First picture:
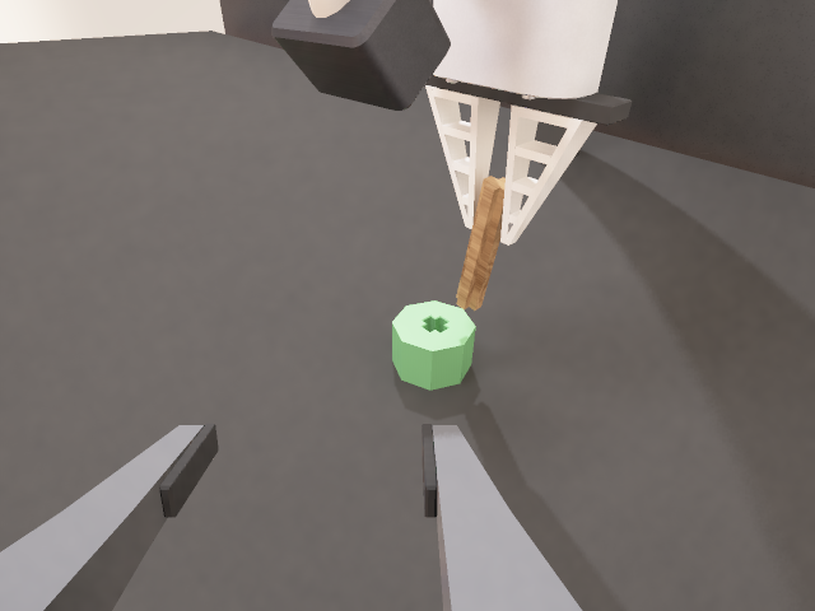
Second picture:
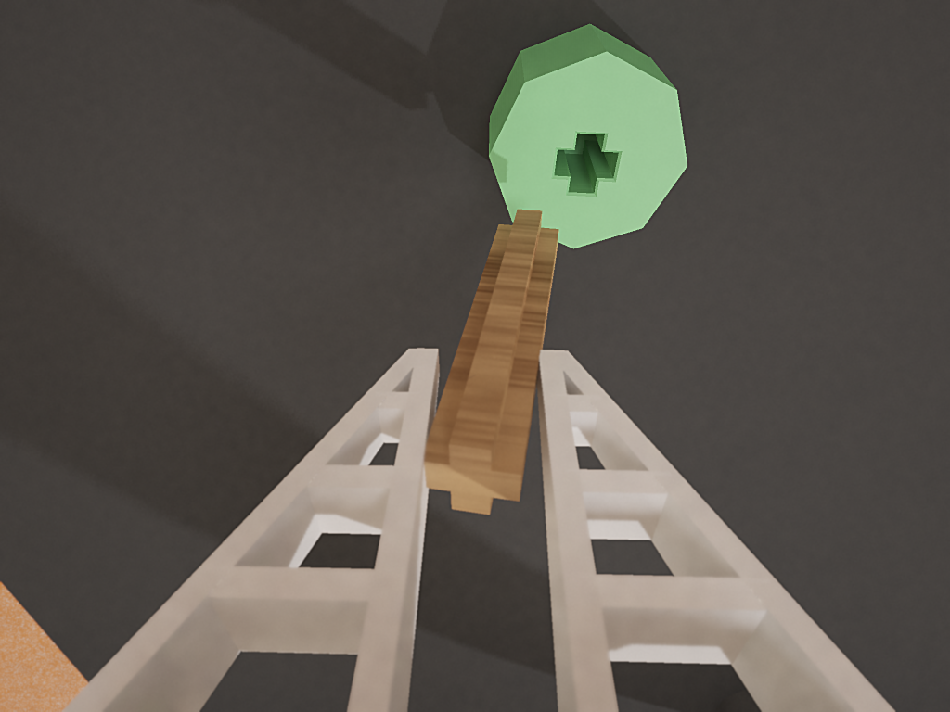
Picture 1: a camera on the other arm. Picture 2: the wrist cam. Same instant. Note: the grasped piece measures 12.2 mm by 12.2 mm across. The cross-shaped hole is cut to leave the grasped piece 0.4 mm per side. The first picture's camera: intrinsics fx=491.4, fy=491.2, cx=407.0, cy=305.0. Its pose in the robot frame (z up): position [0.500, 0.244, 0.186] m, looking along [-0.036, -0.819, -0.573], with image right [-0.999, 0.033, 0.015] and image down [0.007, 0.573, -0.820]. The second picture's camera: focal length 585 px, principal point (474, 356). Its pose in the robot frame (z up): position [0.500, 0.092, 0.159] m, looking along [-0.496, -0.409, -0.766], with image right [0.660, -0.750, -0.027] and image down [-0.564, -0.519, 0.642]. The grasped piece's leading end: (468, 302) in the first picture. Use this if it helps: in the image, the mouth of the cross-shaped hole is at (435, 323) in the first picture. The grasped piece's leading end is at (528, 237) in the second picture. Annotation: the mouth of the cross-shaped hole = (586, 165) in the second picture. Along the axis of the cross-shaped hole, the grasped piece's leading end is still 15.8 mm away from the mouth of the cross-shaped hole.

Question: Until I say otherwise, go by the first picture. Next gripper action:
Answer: Swing the grasped piece's rear end 6° left and 6° farther from the camera, pivoting on its leading end. Turn it 2° clockwise, as seen from its rear end. Shift the grasped piece 15.5 mm left and 1.2 mm farther from the camera. Then guide it straight in.

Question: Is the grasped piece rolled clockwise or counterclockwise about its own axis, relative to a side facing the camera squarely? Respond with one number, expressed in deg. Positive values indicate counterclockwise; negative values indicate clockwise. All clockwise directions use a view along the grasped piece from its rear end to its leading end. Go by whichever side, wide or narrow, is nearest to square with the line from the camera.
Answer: -32
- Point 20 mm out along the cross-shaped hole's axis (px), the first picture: (437, 291)
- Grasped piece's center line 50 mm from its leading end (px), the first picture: (491, 213)
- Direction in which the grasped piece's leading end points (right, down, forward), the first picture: [-0.11, 0.74, 0.67]
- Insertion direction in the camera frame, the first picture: [-0.01, 0.82, 0.57]
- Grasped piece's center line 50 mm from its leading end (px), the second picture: (488, 403)
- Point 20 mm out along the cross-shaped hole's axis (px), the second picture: (598, 206)
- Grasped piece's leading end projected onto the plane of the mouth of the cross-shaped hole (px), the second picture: (525, 203)
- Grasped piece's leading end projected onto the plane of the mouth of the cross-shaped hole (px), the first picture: (465, 327)

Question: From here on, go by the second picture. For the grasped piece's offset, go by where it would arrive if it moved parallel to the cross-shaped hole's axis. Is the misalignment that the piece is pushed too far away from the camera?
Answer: Yes

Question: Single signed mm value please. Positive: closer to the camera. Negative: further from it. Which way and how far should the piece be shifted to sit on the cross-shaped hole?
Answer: 5.5

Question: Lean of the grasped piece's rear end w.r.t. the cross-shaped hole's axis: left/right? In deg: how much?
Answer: Left, 8°
